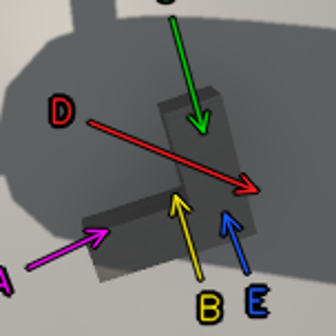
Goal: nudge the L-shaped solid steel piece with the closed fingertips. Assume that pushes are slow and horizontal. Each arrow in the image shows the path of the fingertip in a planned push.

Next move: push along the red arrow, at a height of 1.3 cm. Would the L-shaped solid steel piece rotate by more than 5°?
Yes.
